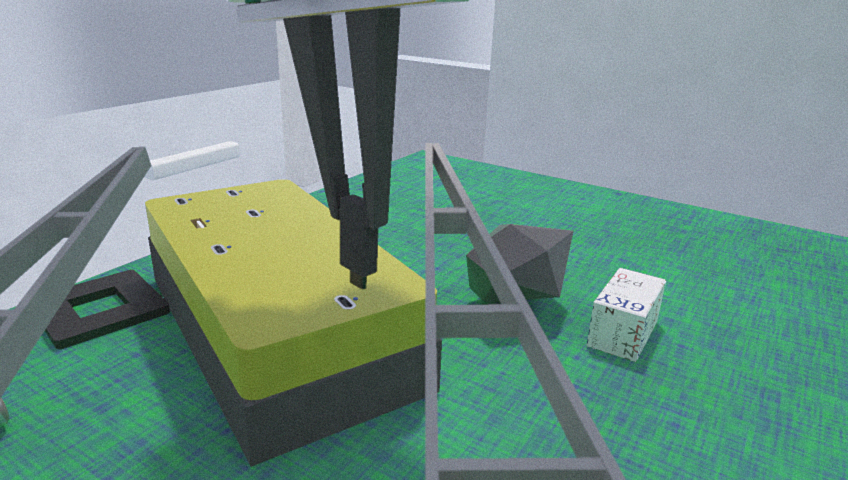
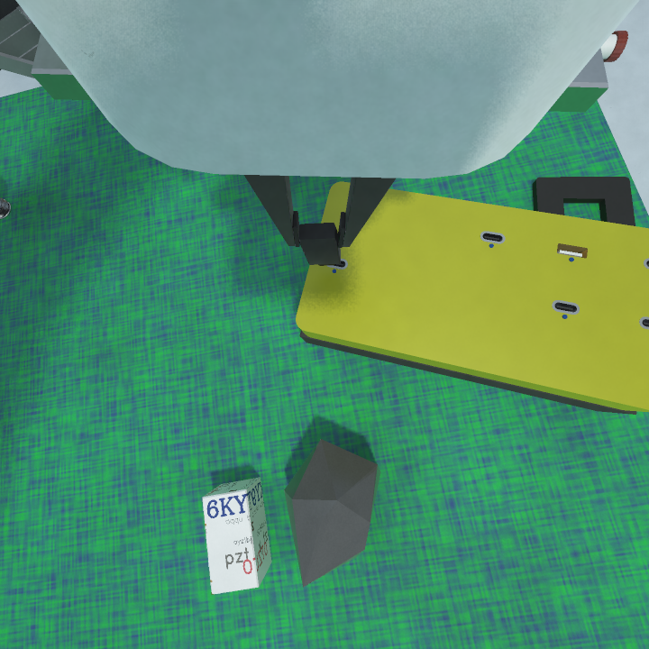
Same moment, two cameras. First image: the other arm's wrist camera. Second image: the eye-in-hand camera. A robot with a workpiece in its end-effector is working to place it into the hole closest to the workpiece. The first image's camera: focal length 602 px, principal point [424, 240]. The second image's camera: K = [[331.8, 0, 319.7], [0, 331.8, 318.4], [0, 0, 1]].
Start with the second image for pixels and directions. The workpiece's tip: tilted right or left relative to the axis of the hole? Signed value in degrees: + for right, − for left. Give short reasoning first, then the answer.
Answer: Tip at [326, 263]
30 mm back along its center line: [317, 235]
If it were straight, that would be at [319, 233]
The difference has a component of 1.4 px left
At about 2.64 px/mm, that's 1.4 / 2.64 = 0.5 mm
Its top leans asin(0.5 / 30) = 1° that way, so its tip points right
=> +1
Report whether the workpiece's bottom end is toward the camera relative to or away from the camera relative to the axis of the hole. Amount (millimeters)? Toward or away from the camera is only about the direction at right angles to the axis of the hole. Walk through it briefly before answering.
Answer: The second image: tip at [326, 263], hole at [336, 263]
The first image: tip at [358, 285], hole at [344, 302]
Let g be the gap along the axis, d the offset away from the second image's camera, and s the offset to the right in the second image
s ≈ -4.7 mm
In the second image it looks 0.7 mm out along the axis: 0.37 g + 0.93 d + 0.04 s = 0.7
In the first image it looks 6.0 mm out along the axis: 0.87 g - 0.38 d + 0.32 s = 6.0
Solving: g = 7.7 mm, d = -2.1 mm
=> toward, 2.1 mm
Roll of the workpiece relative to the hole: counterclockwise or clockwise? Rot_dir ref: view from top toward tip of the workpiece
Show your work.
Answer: Across its tip, its midline runs from [317, 263] to [335, 262]
Matched to the hole, that would run from [318, 261] to [335, 264]
So it's rolled about 13° counterclockwise
=> counterclockwise
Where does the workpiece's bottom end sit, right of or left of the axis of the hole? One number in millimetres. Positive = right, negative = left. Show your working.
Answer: Tip at [326, 263], hole at [336, 263]
Gap along the axis ≈ 7.7 mm
Pushed straight in, it lands at [327, 269]
Its miss has a component of 9.6 px left
Scale that way ≈ 2.05 px/mm
Offset = 9.6 / 2.05 = 4.7 mm
=> -4.7
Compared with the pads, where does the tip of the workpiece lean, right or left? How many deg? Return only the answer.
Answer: right, 8°
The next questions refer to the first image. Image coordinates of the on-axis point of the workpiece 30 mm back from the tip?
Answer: [358, 210]
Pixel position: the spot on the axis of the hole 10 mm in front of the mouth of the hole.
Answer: [344, 278]
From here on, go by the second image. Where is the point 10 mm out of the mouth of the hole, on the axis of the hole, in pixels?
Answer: [335, 254]
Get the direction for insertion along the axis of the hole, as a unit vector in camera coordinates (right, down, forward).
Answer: [0.11, 0.21, 0.97]
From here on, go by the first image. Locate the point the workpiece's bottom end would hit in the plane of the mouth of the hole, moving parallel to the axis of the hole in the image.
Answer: [358, 303]
